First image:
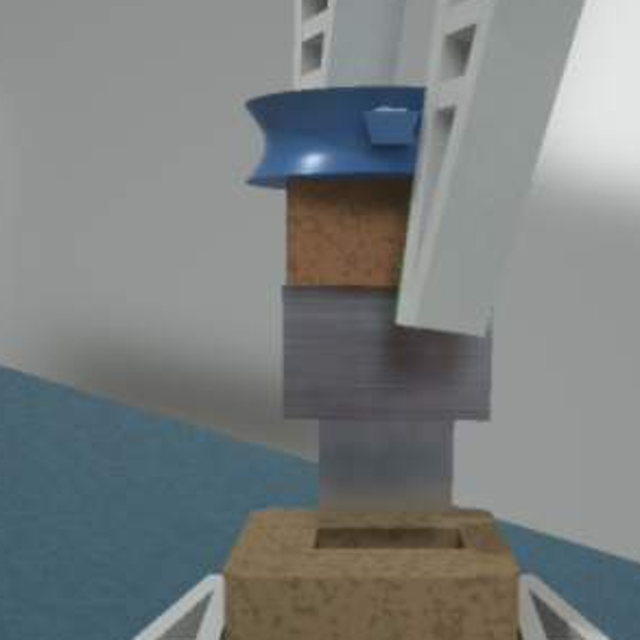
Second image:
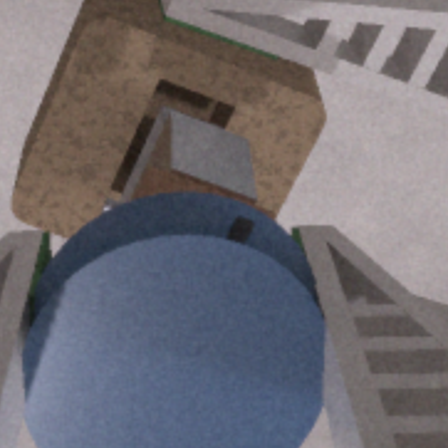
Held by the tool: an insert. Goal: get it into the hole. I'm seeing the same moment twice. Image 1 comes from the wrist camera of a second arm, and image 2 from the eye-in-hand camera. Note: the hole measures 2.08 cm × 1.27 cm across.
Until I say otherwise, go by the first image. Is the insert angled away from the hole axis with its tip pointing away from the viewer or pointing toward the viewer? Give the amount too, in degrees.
0°
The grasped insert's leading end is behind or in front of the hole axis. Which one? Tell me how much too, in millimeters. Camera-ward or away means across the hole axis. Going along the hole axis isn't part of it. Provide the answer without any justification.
Behind, 0.1 mm
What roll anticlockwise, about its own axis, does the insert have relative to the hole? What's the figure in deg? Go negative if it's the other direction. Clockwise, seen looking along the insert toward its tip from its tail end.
0
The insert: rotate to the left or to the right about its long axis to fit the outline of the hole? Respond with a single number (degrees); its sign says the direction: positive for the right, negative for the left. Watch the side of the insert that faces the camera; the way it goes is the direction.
0
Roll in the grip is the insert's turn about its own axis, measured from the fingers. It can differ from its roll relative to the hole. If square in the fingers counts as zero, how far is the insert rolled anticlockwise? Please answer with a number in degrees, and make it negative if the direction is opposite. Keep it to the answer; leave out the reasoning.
-24
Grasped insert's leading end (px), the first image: [385, 506]
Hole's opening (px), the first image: [388, 537]
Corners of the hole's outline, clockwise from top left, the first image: [317, 527], [458, 527], [465, 548], [313, 548]
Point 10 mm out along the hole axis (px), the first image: [388, 469]
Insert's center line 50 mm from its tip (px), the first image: [388, 142]
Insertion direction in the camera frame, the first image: [0.00, 0.98, 0.18]
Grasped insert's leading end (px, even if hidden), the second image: [170, 164]
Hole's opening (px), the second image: [171, 148]
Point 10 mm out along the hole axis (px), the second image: [172, 178]
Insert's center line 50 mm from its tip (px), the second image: [174, 357]
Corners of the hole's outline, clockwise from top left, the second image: [159, 78], [235, 107], [182, 216], [109, 189]
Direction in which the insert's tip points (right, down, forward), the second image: [-0.01, -0.41, 0.91]
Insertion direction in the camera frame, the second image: [-0.01, -0.42, 0.91]
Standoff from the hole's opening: 4.6 mm
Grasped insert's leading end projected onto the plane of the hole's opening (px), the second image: [169, 151]
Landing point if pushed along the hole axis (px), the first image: [385, 537]
